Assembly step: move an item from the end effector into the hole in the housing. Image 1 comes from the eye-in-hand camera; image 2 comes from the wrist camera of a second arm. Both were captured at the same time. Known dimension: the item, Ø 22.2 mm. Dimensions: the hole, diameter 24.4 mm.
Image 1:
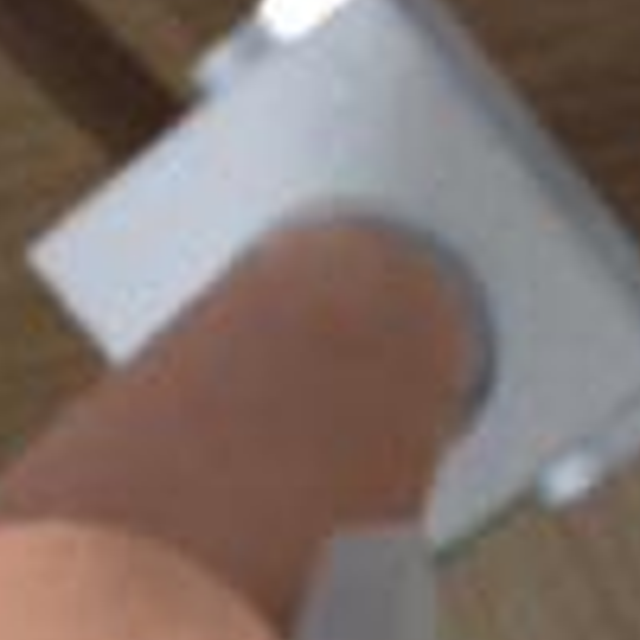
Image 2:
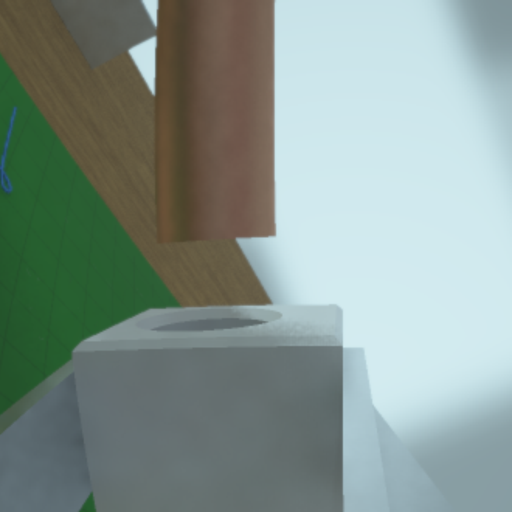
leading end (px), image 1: (332, 352)
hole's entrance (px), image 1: (359, 352)
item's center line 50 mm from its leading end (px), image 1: (242, 494)
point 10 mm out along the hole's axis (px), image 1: (347, 371)
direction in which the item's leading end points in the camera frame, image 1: [-0.01, -0.36, 0.93]
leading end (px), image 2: (216, 239)
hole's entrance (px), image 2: (208, 318)
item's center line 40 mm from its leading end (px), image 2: (215, 34)
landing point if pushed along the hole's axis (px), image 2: (219, 318)
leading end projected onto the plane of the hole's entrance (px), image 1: (351, 325)
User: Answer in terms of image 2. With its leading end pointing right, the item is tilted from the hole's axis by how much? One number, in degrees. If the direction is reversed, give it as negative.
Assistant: 1
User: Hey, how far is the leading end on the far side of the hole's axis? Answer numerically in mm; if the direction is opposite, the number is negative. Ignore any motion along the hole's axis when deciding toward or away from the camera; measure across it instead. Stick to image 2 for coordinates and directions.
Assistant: -1.4
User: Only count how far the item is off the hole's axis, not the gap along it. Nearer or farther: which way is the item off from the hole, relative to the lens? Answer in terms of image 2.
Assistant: Nearer
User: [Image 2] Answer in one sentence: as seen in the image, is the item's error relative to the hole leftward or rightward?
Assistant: Its error is rightward.
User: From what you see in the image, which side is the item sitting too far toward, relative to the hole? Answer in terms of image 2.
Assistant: The right
